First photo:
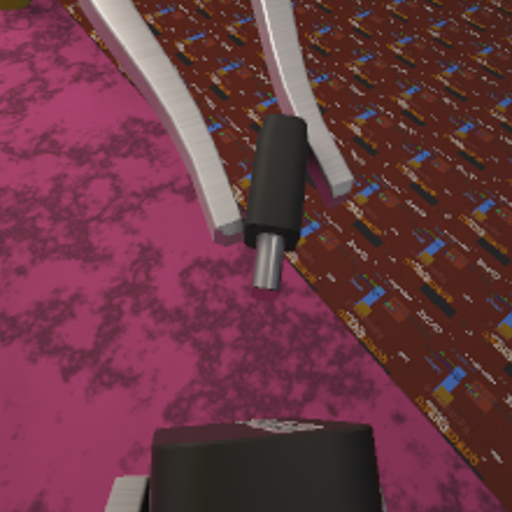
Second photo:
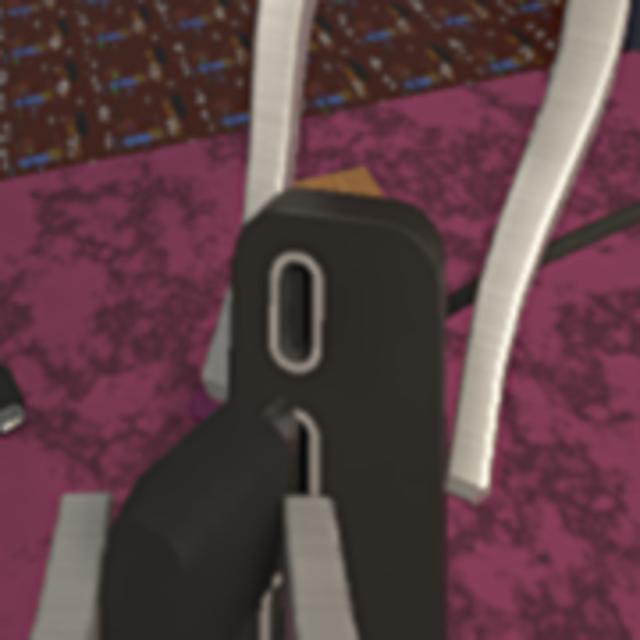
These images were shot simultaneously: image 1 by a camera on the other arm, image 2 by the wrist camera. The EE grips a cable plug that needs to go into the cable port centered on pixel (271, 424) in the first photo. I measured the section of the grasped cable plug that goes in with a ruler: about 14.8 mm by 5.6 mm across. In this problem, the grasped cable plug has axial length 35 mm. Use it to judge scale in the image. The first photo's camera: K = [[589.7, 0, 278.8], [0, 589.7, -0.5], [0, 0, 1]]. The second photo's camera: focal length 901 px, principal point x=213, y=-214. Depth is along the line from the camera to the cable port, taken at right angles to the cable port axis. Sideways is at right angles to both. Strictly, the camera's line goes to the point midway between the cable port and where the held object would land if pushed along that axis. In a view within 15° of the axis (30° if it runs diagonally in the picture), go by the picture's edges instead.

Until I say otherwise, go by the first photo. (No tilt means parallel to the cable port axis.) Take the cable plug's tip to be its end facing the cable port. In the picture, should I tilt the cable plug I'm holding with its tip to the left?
No
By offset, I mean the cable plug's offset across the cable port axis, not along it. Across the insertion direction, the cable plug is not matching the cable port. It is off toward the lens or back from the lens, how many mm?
Toward the lens, 11.9 mm.
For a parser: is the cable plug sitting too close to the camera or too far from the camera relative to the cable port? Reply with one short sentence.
It is too close to the camera.
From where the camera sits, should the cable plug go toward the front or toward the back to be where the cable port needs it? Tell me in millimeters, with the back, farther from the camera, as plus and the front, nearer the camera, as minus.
+11.9 mm
